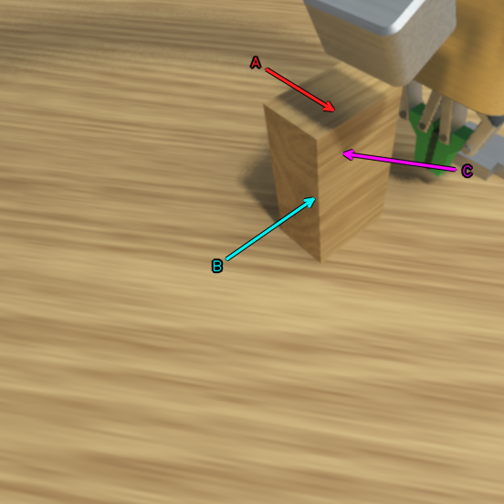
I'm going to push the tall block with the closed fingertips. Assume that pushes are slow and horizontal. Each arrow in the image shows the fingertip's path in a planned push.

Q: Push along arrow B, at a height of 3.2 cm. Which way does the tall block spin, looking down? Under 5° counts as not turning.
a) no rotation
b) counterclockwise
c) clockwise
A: a
